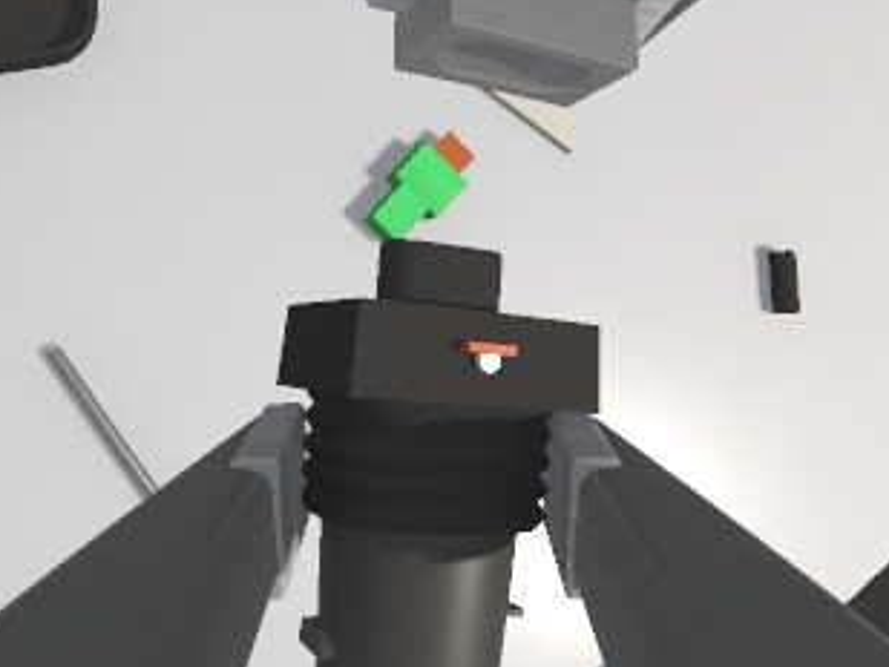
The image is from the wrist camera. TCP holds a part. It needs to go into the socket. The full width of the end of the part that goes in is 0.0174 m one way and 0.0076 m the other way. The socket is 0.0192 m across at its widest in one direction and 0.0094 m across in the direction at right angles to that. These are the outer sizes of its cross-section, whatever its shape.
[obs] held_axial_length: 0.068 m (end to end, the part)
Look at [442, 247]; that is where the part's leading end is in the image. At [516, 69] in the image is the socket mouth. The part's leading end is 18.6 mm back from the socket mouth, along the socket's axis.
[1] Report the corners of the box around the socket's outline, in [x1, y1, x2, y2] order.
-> [441, 44, 588, 91]

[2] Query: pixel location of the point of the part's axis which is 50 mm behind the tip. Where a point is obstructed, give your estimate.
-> [412, 613]

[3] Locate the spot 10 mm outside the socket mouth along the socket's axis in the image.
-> [516, 145]

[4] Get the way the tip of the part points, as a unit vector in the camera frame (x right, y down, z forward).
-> [0.08, -0.99, -0.12]

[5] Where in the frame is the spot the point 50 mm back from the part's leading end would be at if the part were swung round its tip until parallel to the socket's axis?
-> [436, 622]

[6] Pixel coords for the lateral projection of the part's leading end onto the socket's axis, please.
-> [517, 213]

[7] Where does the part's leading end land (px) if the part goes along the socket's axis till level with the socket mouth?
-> [444, 118]

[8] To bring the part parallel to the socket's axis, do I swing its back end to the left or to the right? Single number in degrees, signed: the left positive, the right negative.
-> -4

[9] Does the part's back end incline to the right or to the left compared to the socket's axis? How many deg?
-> left, 4°

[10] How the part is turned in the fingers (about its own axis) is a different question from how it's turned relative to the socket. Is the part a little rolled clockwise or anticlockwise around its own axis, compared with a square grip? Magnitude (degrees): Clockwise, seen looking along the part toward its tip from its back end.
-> clockwise, 25°

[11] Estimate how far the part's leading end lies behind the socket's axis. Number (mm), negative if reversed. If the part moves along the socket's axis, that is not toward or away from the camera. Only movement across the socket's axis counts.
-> +17

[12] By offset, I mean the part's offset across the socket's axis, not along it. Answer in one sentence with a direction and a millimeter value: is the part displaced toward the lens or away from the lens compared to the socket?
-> It is displaced 17 mm away from the lens.

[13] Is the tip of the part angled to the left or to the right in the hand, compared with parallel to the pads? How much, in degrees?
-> right, 5°

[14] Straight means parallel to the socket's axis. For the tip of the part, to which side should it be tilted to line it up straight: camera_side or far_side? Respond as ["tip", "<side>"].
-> ["tip", "far_side"]
